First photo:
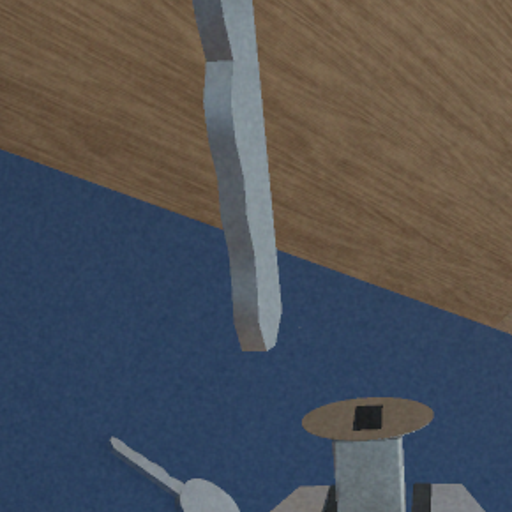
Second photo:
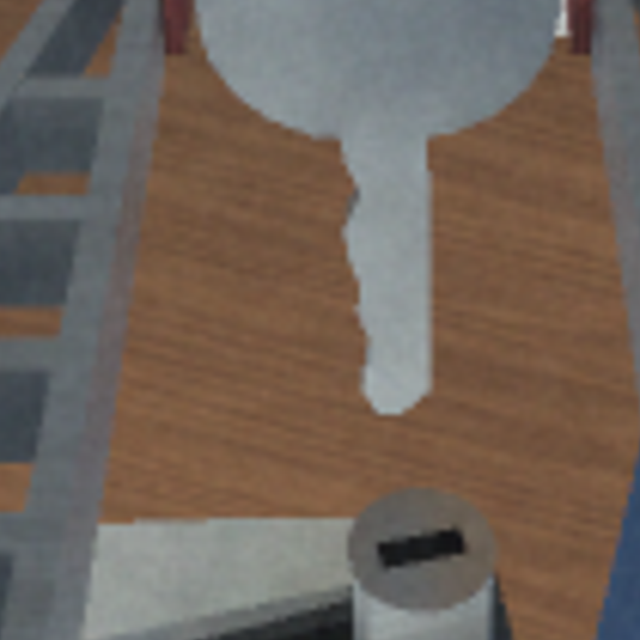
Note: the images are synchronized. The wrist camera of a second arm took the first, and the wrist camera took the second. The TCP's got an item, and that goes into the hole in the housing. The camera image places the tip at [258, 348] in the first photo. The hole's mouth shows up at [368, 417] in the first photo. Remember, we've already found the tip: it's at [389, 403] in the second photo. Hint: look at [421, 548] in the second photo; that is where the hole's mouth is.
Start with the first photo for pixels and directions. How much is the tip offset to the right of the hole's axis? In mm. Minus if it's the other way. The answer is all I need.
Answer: -10.1
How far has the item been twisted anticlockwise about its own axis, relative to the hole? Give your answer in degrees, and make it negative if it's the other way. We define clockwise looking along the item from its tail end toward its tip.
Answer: -13
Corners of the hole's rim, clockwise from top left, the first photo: [355, 406], [382, 405], [381, 429], [352, 431]
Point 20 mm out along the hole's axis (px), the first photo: [355, 218]
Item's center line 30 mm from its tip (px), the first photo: [223, 14]
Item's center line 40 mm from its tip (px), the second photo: [379, 51]
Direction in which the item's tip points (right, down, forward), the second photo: [0.02, 0.83, 0.55]
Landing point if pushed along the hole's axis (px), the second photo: [389, 462]
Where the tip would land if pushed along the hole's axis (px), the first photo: [266, 424]
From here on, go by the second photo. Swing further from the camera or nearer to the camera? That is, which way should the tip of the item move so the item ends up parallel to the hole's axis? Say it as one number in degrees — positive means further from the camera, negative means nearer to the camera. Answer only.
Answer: 0
